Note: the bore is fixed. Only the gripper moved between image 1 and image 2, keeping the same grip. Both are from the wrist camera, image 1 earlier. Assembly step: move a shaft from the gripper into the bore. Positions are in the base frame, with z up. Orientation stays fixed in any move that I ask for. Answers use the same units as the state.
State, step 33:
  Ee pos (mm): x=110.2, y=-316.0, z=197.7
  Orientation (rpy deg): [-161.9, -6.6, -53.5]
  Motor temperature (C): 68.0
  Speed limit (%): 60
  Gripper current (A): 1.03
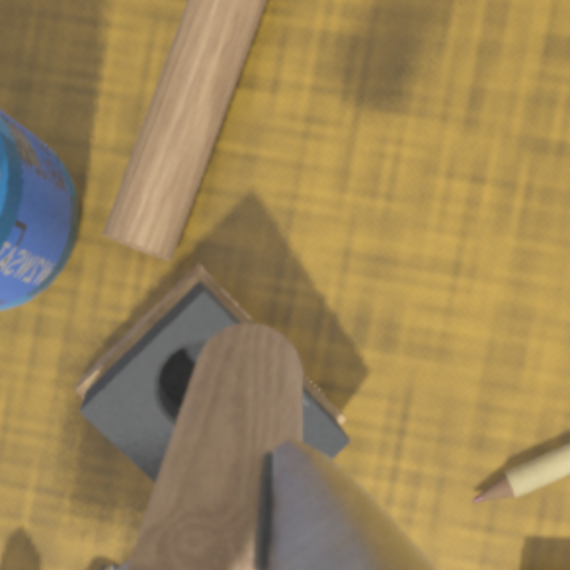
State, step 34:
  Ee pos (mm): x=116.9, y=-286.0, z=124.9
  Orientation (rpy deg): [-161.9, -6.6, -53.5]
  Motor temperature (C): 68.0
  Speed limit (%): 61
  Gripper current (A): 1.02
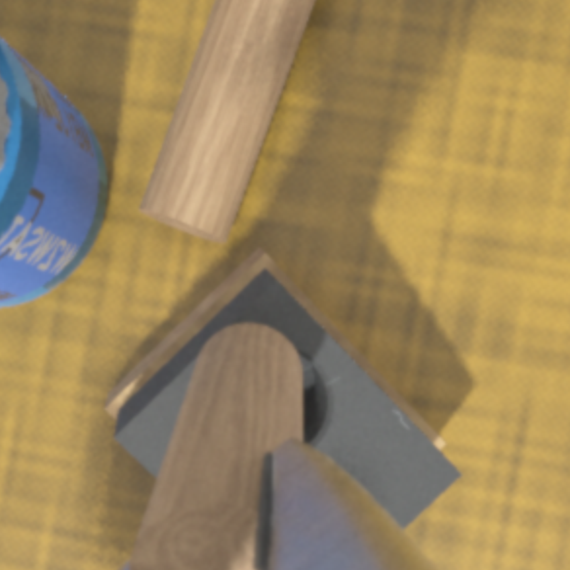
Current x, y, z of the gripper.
x=116.9, y=-286.0, z=124.9
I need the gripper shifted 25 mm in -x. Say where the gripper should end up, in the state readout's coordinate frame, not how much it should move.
x=91.9, y=-286.0, z=124.9
